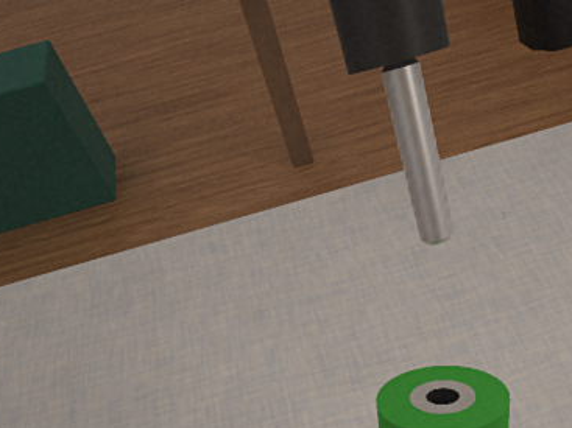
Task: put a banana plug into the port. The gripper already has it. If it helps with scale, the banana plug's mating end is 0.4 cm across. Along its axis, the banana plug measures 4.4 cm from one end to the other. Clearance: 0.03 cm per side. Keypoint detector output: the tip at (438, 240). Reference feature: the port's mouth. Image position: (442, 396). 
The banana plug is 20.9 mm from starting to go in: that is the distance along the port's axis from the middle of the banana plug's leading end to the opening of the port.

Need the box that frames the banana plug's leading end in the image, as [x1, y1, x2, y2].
[426, 236, 450, 245]
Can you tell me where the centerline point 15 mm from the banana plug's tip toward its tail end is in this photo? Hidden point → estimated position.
(406, 94)
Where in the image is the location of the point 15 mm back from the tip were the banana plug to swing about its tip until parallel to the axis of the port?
(433, 90)
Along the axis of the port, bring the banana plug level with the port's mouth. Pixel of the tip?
(442, 397)
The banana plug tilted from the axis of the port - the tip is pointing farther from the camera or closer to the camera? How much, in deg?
1.4° closer
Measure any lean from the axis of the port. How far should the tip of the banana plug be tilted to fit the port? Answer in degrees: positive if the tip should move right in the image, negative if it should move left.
-10.9°
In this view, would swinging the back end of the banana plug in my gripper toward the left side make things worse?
Yes
